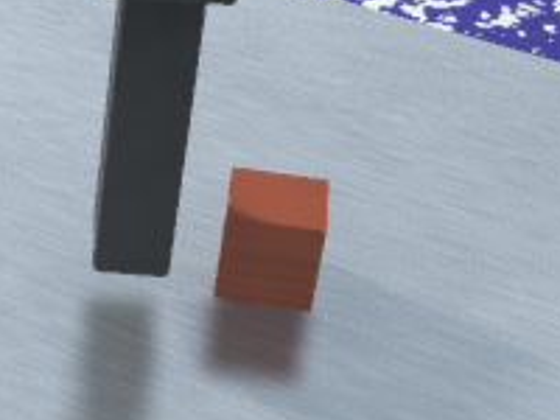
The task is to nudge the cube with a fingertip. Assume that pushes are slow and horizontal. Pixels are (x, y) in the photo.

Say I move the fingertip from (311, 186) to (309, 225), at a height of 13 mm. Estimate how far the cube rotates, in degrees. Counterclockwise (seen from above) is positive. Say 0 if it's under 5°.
-29
